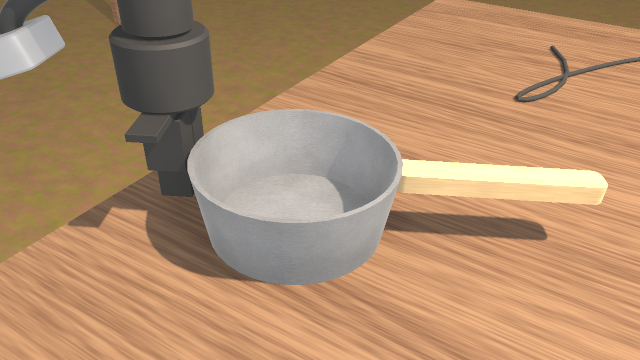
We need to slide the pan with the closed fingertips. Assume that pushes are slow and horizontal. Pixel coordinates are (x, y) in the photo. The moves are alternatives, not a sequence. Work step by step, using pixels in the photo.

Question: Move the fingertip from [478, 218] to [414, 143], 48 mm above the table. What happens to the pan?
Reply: Center of mass: [308, 200]
Looking along the push, its line passes 91 mm right of the center of mass.
Pushing on the right turns it counterclockwise.
Answer: It slides, and turns counterclockwise by about 40° (seen from above).

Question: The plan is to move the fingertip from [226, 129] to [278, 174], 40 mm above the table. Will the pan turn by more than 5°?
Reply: Center of mass: [308, 200]
Looking along the push, its line passes 14 mm right of the center of mass.
Pushing on the right turns it counterclockwise.
Answer: Yes
